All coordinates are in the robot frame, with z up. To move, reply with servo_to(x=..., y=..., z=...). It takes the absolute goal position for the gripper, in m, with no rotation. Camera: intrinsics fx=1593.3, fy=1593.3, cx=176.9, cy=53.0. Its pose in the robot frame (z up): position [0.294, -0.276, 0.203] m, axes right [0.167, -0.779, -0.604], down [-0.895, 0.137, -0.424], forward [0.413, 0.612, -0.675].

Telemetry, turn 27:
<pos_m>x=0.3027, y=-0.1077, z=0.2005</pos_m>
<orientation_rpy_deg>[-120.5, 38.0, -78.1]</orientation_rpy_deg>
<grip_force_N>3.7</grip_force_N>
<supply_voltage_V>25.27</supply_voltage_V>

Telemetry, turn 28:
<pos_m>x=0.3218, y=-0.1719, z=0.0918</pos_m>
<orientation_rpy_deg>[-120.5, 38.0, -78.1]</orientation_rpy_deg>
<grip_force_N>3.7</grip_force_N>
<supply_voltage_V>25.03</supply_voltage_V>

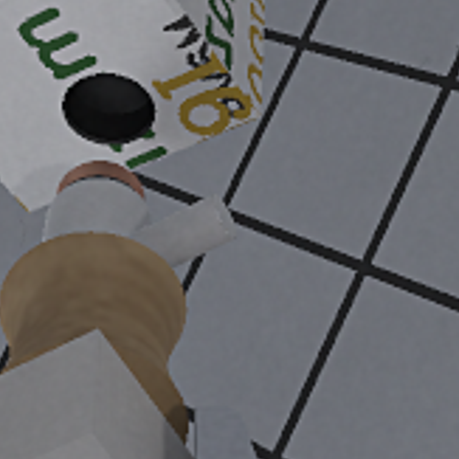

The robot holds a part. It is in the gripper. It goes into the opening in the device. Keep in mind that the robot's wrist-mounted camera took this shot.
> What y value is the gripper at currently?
-0.1719 m
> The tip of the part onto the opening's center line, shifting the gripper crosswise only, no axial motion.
servo_to(x=0.3232, y=-0.1733, z=0.0942)
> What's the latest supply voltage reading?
25.03 V
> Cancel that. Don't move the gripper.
servo_to(x=0.3218, y=-0.1719, z=0.0918)
